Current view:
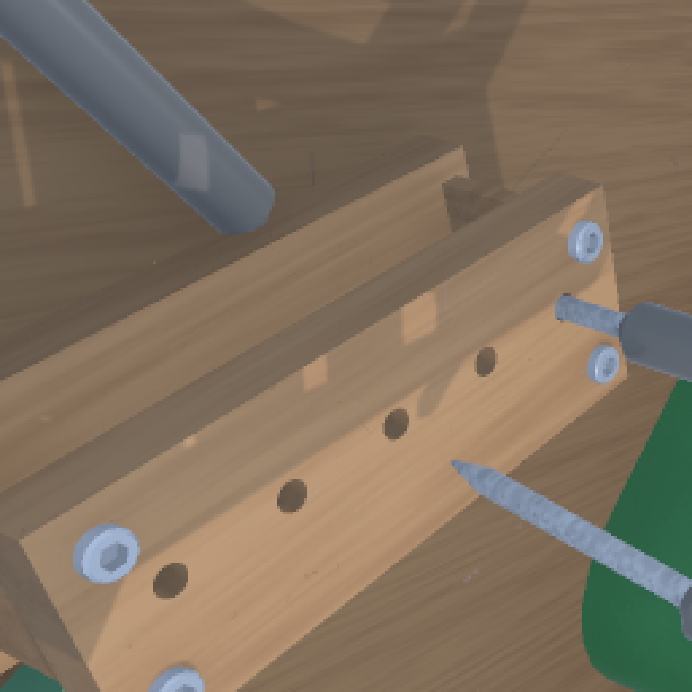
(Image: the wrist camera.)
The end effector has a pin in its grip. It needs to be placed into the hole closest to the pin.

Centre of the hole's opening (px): (396, 424)
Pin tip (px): (452, 461)
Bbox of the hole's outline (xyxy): [383, 408, 409, 440]
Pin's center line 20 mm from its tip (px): (592, 540)
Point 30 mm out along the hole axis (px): (613, 506)
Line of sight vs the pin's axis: 56.2°
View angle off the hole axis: 48.8°
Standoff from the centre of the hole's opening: 7 mm
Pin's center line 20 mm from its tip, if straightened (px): (595, 517)
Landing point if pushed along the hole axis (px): (407, 444)
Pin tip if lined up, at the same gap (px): (441, 441)

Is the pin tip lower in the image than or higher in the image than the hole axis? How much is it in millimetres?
2 mm lower

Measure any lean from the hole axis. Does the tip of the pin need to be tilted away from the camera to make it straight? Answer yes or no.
yes

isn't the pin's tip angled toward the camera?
yes

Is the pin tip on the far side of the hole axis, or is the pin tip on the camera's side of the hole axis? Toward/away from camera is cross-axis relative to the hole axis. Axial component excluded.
Far side

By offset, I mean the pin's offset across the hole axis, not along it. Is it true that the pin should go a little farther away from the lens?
No

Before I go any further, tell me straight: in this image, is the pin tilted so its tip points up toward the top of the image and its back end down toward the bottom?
Yes

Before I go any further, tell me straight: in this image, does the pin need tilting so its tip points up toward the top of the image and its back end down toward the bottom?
No
